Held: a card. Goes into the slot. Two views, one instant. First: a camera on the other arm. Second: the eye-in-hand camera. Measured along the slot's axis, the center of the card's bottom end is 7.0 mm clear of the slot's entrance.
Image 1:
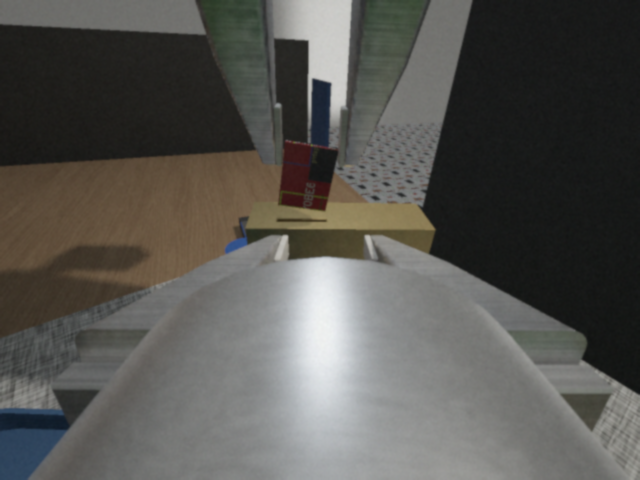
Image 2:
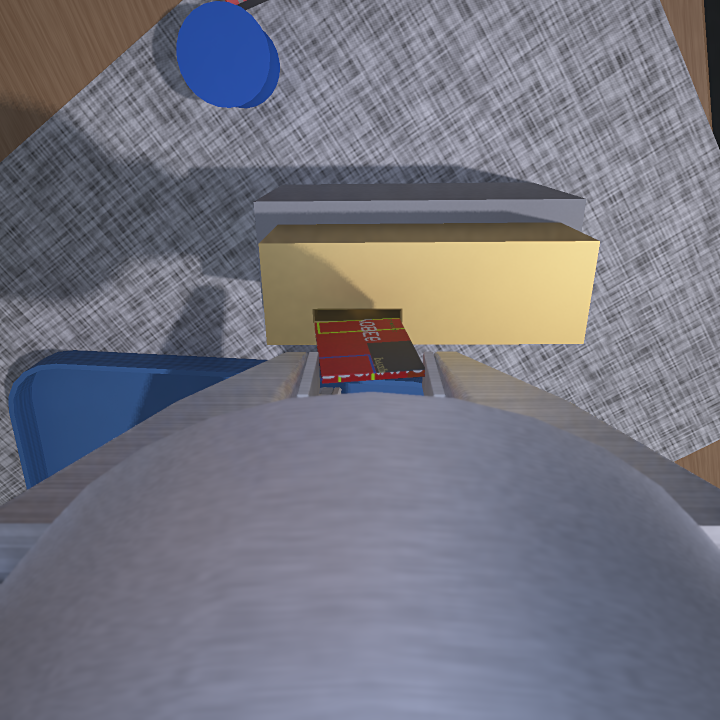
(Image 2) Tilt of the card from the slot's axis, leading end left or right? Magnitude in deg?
left, 9°
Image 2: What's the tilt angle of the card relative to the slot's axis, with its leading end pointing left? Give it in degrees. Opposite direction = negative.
9
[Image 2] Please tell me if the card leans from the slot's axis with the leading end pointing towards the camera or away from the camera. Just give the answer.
towards
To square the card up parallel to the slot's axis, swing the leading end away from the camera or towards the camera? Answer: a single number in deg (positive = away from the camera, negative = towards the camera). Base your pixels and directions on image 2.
3
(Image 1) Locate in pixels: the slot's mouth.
(301, 219)
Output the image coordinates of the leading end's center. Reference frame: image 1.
(301, 207)
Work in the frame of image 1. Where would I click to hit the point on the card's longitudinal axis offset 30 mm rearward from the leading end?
(311, 149)
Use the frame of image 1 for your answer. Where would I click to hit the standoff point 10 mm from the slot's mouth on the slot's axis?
(301, 202)
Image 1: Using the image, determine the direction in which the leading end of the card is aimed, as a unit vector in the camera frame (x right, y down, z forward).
[-0.18, 0.80, 0.57]
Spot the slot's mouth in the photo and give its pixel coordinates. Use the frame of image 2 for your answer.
(357, 315)
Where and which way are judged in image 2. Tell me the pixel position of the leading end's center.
(357, 323)
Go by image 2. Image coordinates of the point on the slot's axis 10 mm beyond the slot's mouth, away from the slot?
(356, 327)
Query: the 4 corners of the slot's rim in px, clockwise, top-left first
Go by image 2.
(314, 310), (400, 310), (400, 321), (314, 321)
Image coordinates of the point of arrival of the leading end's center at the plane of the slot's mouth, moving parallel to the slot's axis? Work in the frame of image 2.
(357, 315)
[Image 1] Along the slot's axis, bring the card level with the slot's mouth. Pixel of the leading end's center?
(301, 219)
